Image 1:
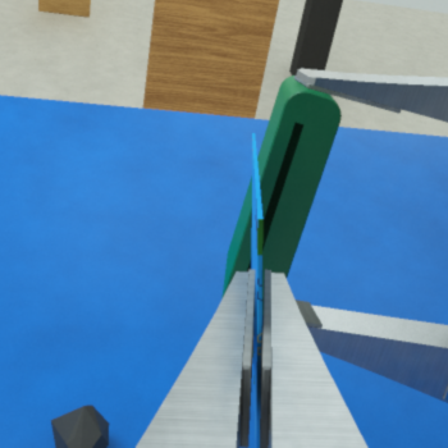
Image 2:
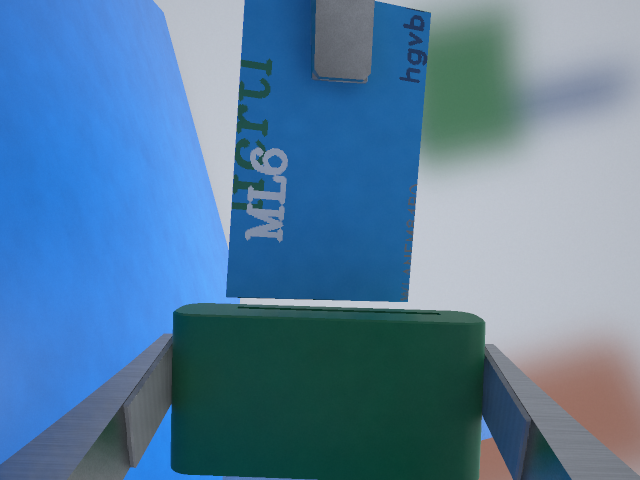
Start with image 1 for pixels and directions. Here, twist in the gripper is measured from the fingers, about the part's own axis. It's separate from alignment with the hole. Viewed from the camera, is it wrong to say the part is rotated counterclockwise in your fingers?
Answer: No
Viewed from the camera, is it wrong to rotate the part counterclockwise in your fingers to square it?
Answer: Yes
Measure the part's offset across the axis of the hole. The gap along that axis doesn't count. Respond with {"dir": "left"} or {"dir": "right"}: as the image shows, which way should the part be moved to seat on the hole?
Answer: {"dir": "right"}
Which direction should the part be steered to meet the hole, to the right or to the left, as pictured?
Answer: It should be steered to the right.
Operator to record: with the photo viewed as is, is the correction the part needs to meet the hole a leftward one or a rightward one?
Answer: Rightward
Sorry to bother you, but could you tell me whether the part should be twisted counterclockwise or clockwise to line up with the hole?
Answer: Clockwise
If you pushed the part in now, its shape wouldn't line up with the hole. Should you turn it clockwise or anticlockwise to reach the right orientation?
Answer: Turn it clockwise.
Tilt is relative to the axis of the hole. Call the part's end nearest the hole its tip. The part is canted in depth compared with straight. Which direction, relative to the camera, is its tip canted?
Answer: Away from the camera
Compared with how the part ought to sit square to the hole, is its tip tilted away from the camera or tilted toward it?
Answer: Away from the camera
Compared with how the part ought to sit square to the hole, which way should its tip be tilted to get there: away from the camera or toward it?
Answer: Toward it
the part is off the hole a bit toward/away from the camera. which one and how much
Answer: away, 3 mm
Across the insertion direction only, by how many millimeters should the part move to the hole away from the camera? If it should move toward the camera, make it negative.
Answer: -3 mm
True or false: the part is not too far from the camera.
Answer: False
